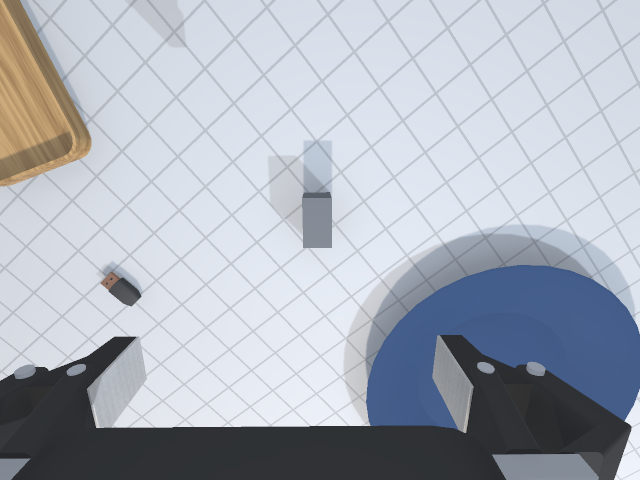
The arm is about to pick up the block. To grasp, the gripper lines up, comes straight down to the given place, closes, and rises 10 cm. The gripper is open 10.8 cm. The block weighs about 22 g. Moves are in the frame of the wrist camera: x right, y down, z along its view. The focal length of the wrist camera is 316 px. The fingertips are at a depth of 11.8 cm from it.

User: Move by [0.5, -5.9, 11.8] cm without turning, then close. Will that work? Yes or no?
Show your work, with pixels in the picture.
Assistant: Open fingertips: [239, 219] and [384, 219]
Their height above the table: 2.5 cm
Way in: clear.
The fingers overlap it by 0.6 cm from their tips.
Width at the pads: 2.0 cm
Once gripped, the pads press on it head-on.
Weight: about 22 g
Center of mass: [317, 219], 0.2 cm horizontally from the middle of where it's gripped
The pads can hold that.
Answer: Yes

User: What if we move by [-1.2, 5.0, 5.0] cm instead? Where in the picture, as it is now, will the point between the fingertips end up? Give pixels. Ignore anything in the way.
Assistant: [276, 416]

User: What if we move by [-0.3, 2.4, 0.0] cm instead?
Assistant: [282, 422]
